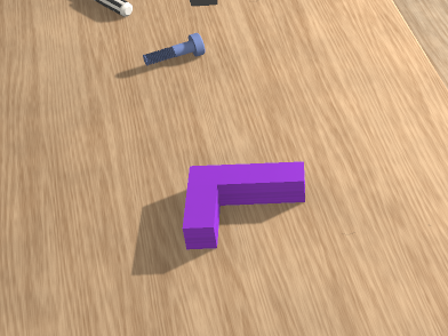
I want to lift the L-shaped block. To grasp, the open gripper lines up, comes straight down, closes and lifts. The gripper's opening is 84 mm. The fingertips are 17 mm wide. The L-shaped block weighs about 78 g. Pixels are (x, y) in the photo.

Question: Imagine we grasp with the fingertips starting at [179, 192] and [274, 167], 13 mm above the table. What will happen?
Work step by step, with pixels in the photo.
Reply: Way in: a finger hits the L-shaped block at [276, 163].
Answer: A finger hits the L-shaped block on the way in.
